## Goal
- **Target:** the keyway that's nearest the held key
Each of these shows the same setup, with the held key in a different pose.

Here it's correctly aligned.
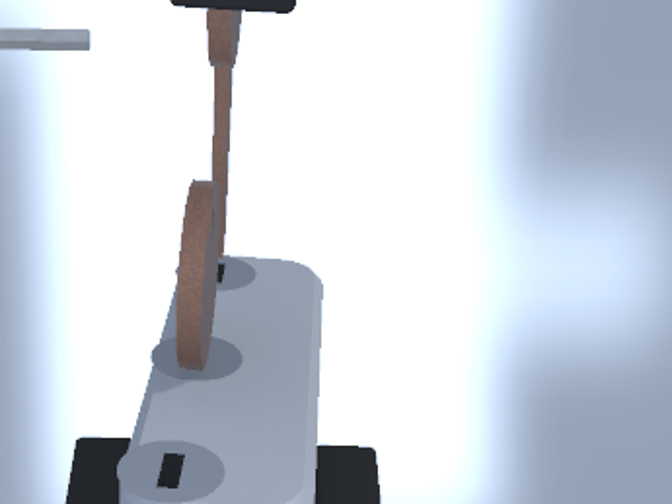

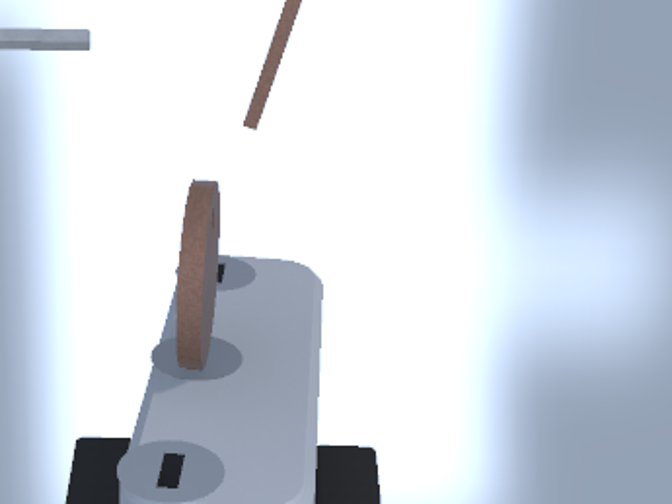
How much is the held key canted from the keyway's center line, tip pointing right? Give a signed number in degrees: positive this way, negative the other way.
-17
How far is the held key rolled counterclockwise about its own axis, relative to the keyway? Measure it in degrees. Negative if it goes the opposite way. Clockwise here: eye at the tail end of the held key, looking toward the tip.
-2
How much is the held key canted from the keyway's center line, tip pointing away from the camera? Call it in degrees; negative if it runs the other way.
-11
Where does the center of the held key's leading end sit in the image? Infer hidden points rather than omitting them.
(249, 127)
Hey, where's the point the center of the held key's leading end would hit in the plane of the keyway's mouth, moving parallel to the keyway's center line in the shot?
(241, 271)
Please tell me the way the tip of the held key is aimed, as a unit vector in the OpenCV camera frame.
[-0.33, 0.86, 0.38]

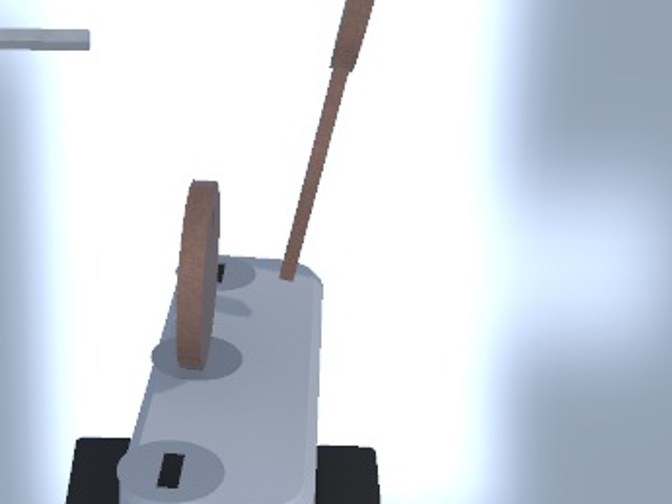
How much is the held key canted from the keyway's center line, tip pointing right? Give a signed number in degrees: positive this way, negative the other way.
-10
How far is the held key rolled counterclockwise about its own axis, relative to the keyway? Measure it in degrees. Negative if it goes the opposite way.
-1
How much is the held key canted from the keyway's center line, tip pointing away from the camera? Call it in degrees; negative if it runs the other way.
-12
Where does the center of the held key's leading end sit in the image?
(286, 278)
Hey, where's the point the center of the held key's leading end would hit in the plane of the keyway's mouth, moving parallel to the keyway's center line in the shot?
(283, 317)
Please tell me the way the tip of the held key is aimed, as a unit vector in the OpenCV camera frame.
[-0.23, 0.89, 0.39]

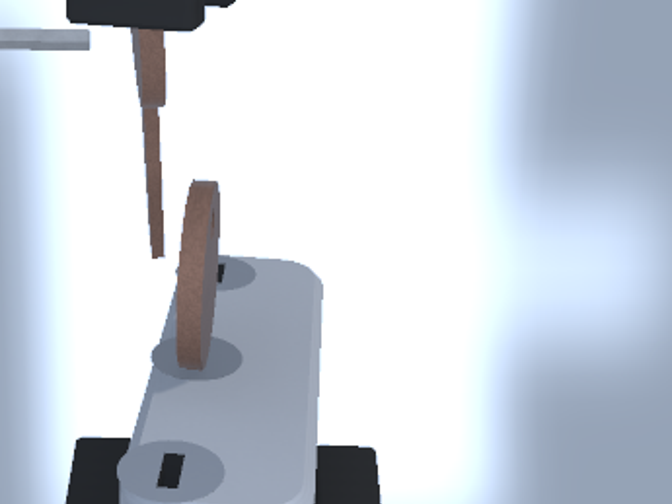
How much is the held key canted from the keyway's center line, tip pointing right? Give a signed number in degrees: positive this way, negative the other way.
+2
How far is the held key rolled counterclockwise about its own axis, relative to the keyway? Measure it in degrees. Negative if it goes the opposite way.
+13
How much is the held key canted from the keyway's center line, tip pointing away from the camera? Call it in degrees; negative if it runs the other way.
+16
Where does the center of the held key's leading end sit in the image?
(158, 254)
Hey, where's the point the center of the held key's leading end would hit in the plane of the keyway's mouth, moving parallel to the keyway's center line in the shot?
(157, 261)
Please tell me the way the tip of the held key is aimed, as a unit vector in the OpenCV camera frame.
[0.00, 0.62, 0.78]

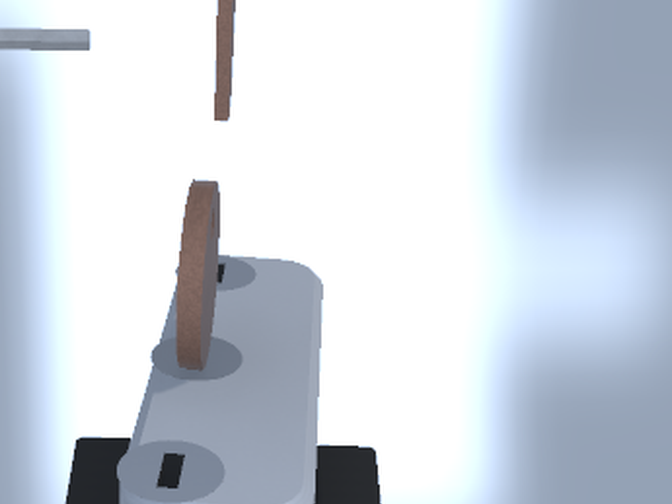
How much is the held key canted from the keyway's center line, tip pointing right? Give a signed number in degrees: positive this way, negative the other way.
0
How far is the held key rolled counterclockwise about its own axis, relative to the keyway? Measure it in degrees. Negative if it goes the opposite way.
0
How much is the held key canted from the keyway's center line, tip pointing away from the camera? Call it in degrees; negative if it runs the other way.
0
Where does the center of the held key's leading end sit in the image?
(221, 119)
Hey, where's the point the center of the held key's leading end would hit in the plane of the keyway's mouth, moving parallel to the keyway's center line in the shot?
(215, 272)
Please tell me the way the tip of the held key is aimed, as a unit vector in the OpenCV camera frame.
[-0.04, 0.82, 0.57]

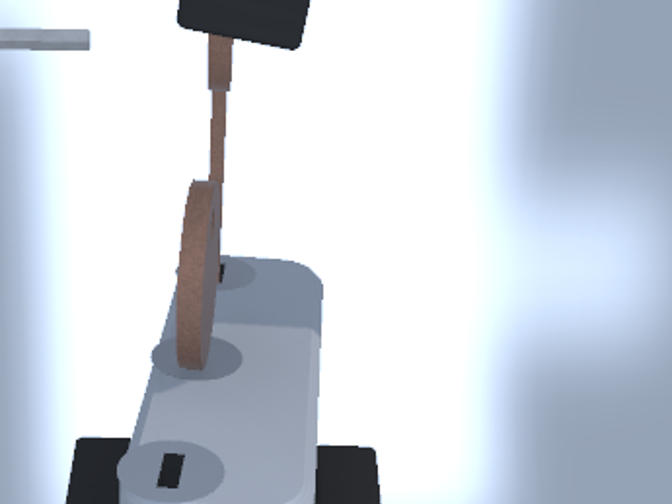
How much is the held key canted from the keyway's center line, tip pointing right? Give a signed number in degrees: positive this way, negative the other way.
0
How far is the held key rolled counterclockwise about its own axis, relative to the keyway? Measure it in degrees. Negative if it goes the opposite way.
+4
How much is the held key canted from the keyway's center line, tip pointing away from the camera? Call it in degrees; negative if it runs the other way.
-1
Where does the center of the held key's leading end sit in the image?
(212, 280)
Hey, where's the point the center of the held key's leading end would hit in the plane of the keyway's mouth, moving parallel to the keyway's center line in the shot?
(212, 283)
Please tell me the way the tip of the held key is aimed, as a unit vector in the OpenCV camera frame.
[-0.04, 0.83, 0.55]

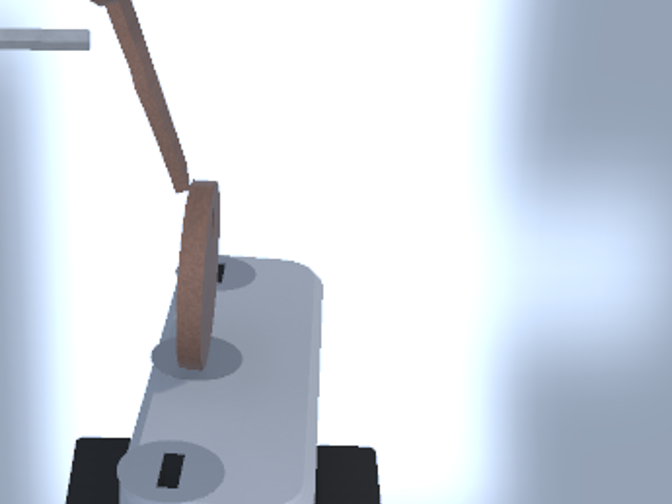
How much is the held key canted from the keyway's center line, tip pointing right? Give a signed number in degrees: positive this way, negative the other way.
+20
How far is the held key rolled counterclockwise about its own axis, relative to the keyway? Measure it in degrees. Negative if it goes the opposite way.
-3
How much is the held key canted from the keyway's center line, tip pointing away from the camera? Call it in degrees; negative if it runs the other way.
0
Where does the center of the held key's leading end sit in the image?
(183, 189)
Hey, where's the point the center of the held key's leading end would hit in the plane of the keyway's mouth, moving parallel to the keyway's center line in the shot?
(181, 257)
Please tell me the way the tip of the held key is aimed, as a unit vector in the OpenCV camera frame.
[0.30, 0.78, 0.54]

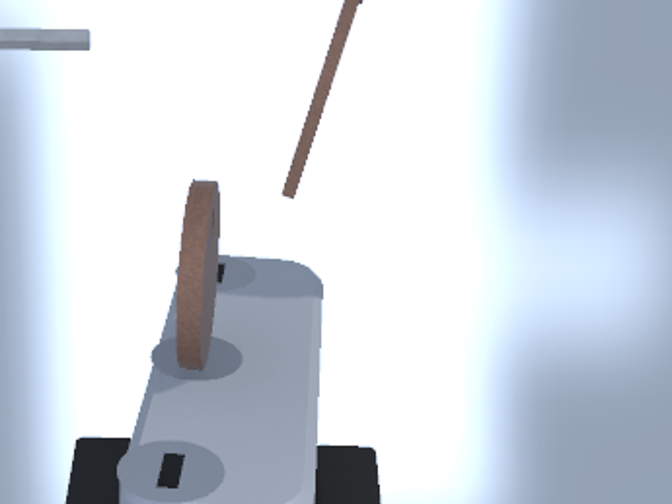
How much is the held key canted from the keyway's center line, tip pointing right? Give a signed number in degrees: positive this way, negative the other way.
-14
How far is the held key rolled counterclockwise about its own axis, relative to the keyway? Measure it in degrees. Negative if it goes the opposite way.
-2
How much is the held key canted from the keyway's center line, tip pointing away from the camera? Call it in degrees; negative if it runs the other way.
-13
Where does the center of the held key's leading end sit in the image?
(287, 196)
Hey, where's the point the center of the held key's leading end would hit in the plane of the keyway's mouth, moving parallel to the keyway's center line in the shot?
(282, 265)
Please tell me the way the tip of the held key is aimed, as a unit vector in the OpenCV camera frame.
[-0.30, 0.88, 0.37]
